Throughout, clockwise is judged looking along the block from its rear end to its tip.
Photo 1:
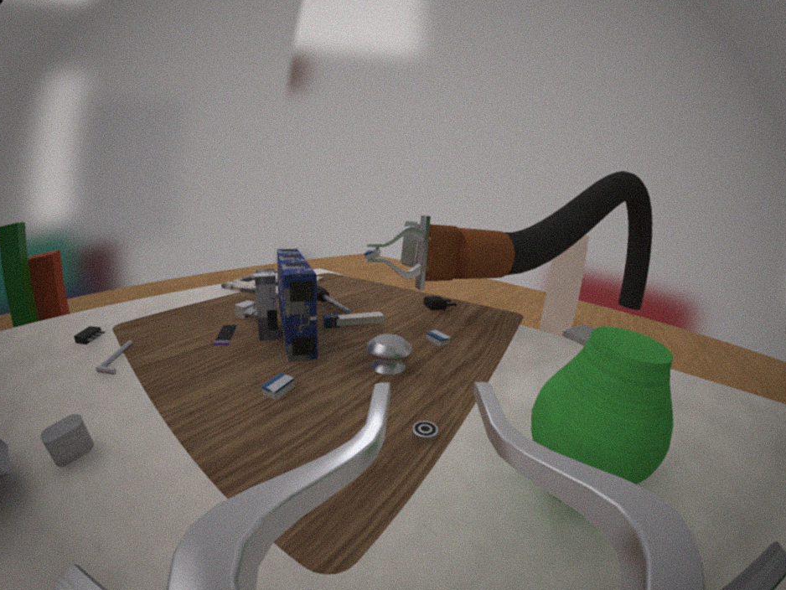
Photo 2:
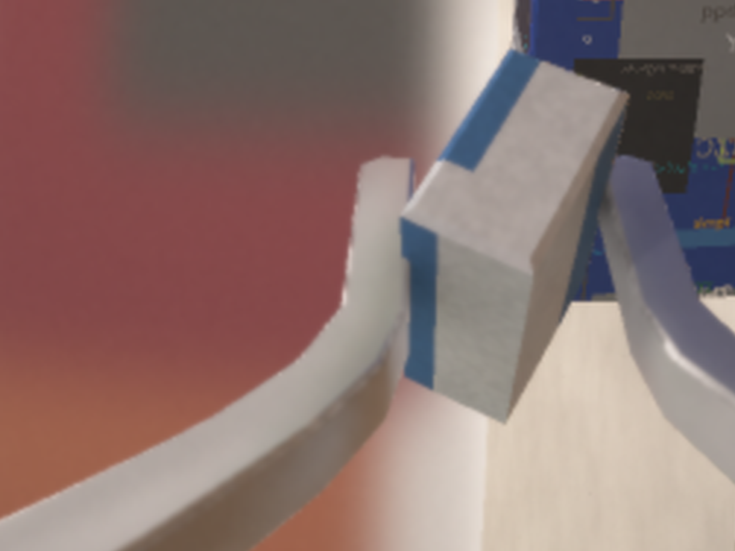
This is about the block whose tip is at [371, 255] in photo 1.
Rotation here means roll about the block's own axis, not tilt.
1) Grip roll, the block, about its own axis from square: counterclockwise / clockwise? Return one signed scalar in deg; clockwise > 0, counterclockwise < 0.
+27.9
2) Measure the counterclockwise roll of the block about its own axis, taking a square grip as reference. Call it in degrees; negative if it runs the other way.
-27.9
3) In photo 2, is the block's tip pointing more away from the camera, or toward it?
Away
